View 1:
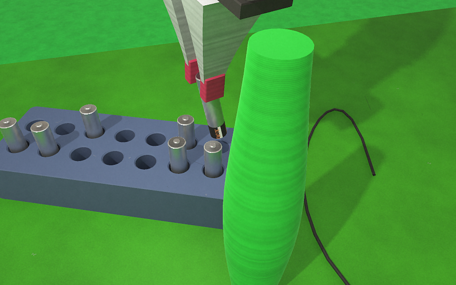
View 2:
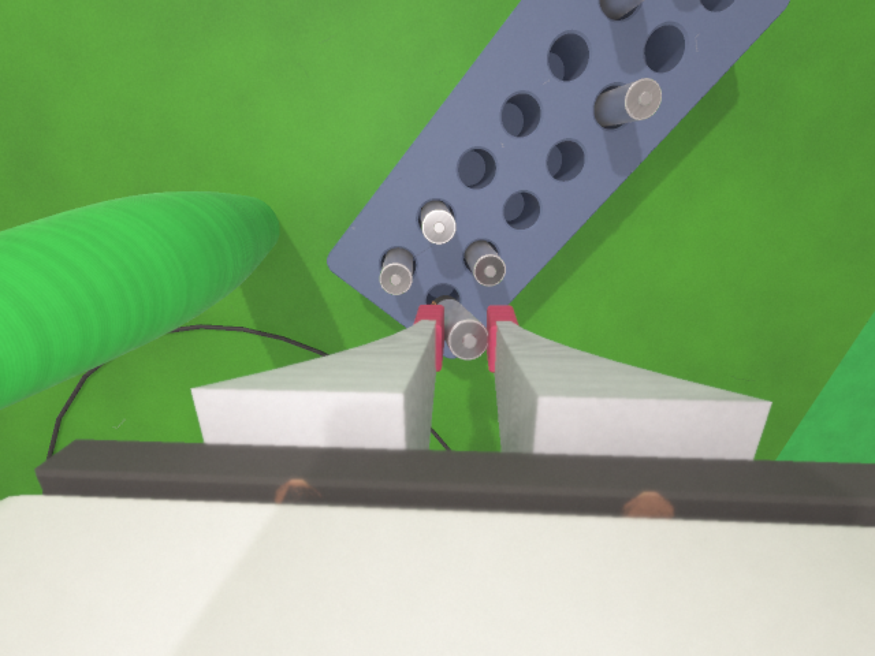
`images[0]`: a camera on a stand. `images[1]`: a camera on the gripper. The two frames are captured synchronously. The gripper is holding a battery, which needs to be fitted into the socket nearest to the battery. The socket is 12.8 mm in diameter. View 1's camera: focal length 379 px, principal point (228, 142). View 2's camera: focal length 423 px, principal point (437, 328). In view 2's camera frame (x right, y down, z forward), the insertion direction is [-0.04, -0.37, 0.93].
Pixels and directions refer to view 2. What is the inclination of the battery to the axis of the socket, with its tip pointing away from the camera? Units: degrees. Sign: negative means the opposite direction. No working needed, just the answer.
8
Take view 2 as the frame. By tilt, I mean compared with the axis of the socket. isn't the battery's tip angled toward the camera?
no
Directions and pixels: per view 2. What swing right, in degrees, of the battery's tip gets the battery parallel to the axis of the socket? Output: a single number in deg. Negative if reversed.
6
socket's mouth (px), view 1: (219, 146)
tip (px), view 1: (218, 133)
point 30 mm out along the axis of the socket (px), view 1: (219, 109)
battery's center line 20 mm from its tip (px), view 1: (212, 108)
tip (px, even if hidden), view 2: (444, 309)
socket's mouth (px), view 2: (443, 301)
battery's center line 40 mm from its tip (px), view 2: (465, 336)
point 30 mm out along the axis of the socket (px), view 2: (448, 331)
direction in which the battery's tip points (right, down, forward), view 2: [-0.12, -0.21, 0.97]
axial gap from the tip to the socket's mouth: 10.9 mm
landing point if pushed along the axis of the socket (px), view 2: (443, 300)
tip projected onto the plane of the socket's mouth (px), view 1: (218, 146)
